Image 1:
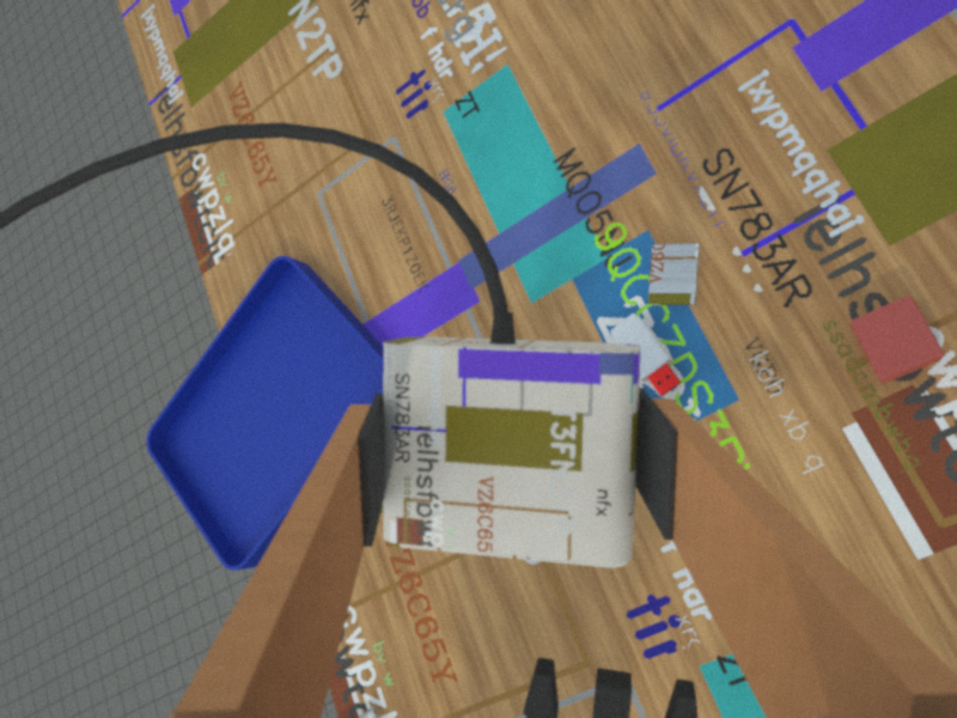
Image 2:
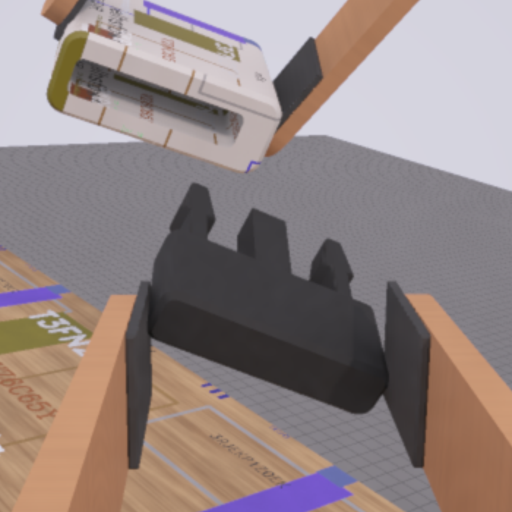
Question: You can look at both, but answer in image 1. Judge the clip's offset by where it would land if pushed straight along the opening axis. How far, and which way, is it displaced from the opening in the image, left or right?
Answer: 23.8 mm right
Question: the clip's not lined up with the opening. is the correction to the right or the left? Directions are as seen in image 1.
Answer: to the left
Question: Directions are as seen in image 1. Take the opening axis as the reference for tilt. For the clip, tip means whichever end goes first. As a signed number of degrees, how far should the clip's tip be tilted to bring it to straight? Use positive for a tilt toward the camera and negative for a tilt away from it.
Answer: -2.0°
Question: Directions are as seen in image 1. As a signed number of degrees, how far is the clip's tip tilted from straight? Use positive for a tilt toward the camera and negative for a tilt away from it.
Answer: +2.0°
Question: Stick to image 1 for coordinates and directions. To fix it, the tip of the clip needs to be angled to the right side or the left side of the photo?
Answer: It needs to be angled to the left side.
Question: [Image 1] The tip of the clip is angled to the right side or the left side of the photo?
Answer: It is angled to the right side.
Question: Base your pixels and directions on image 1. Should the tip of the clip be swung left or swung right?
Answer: It should be swung left.
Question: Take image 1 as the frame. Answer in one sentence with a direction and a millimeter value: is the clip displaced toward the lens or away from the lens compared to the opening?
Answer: It is displaced 3.4 mm away from the lens.
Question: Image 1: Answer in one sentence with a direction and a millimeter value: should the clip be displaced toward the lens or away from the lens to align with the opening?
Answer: It should be displaced 3.4 mm toward the lens.
